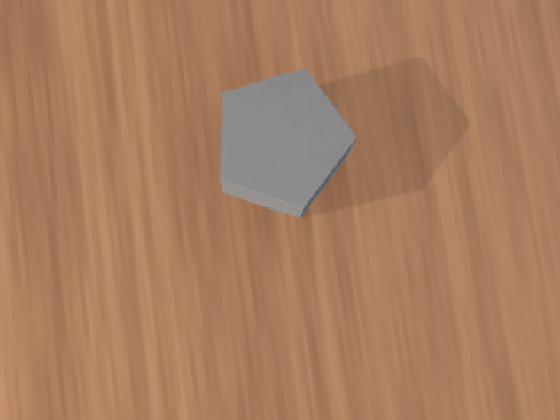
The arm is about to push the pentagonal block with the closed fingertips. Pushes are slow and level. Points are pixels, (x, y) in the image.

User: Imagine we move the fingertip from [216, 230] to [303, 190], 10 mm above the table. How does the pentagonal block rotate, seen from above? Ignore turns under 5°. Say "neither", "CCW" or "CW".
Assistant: CCW
